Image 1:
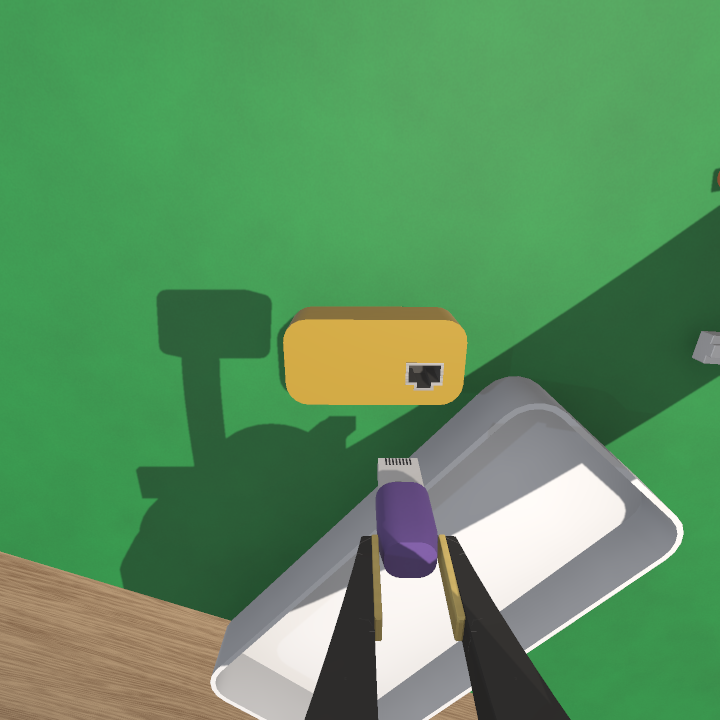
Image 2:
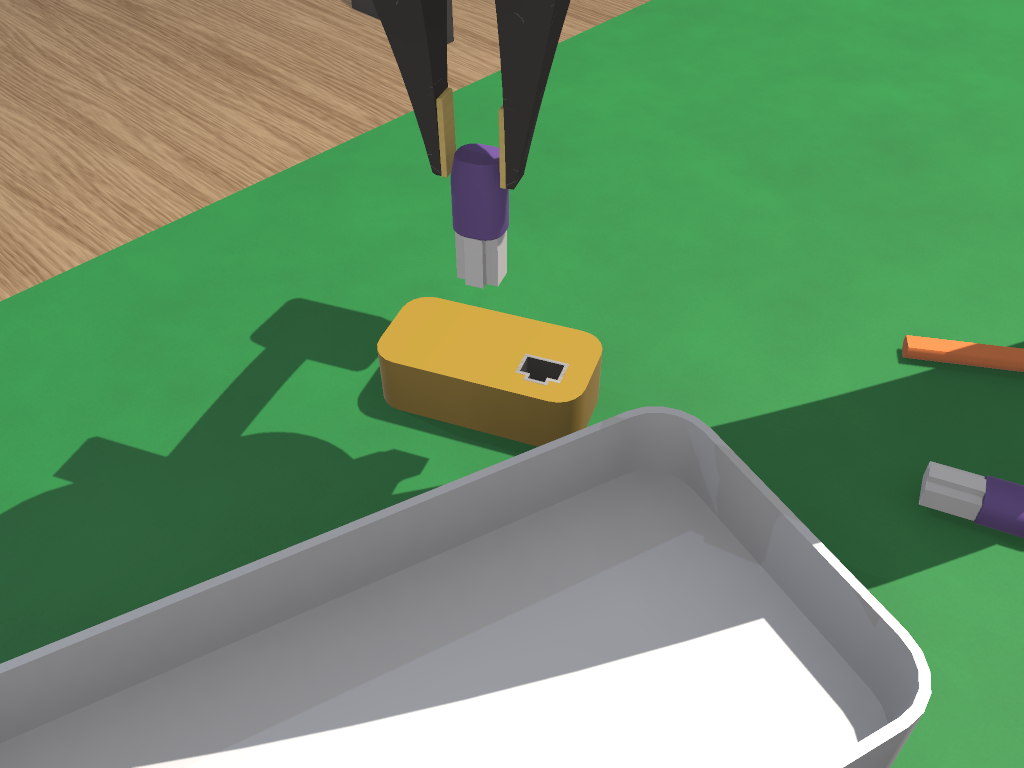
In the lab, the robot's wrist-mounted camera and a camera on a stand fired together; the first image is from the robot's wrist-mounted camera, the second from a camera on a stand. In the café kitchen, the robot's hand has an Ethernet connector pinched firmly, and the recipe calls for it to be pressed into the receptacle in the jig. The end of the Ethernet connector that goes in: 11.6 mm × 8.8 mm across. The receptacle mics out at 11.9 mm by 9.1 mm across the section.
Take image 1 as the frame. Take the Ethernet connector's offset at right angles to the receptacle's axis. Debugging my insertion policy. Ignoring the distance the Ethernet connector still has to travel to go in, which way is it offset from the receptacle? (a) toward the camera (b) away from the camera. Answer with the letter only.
b
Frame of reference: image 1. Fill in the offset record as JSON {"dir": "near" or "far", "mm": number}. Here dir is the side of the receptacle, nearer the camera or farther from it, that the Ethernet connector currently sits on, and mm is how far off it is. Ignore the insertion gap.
{"dir": "far", "mm": 9.4}
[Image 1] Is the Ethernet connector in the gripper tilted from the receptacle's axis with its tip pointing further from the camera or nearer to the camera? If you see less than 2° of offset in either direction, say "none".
none
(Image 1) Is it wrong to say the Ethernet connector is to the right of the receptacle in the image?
Yes
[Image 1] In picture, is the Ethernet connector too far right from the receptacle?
No
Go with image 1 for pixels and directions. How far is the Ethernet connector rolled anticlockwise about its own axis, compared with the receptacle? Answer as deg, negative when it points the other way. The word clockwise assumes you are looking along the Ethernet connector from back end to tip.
0
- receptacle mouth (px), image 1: (424, 374)
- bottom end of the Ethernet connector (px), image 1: (397, 467)
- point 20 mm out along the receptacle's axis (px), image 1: (433, 397)
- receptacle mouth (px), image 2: (542, 368)
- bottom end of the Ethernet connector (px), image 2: (482, 275)
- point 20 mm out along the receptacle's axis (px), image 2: (543, 316)
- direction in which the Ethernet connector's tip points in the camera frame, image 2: [0.00, 0.74, 0.67]
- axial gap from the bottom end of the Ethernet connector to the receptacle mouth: 40.4 mm
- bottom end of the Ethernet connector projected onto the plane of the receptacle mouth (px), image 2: (485, 386)
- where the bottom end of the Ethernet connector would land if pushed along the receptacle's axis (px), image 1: (388, 405)
